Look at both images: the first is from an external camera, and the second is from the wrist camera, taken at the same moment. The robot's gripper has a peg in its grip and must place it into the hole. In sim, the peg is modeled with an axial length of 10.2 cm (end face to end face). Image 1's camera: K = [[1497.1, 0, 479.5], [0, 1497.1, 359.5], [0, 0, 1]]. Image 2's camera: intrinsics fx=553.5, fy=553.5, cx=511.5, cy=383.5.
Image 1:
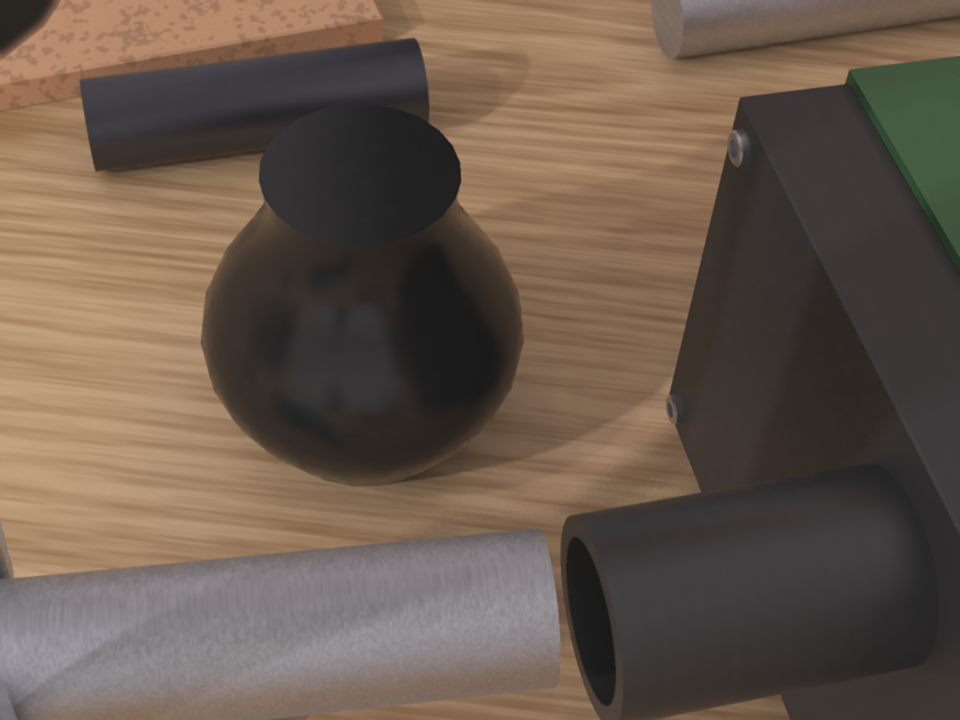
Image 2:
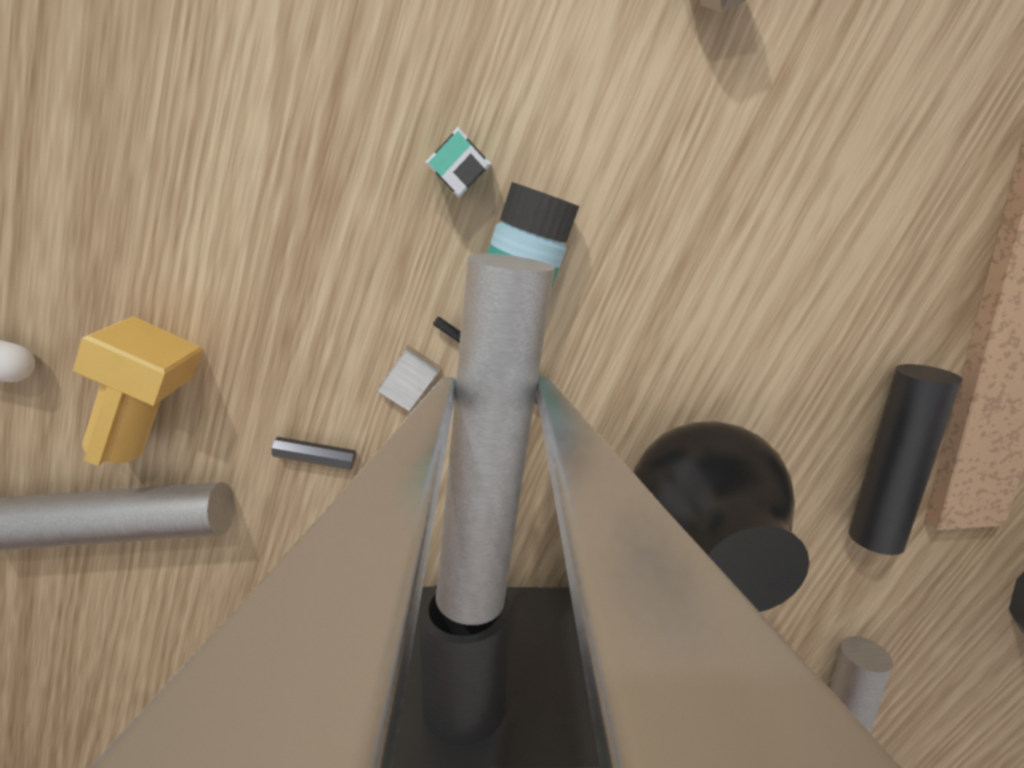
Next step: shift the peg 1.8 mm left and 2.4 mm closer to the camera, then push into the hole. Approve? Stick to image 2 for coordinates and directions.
No. That move goes the wrong way. Swing the peg's back end 5° left, pivoting on its leading end. Shift the peg 1.8 mm left and 2.4 mm farther from the camera. Then guide it straight in.
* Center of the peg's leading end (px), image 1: (545, 607)
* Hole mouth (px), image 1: (589, 620)
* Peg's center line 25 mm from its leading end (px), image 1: (354, 627)
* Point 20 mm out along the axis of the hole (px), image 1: (441, 648)
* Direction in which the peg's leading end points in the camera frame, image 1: [0.99, -0.08, 0.12]
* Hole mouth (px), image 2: (464, 607)
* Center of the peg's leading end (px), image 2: (470, 598)
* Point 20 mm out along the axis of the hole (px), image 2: (464, 555)
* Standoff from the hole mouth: 5.8 mm
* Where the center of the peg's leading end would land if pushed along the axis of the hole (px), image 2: (470, 613)
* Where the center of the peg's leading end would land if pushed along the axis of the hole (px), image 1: (587, 599)
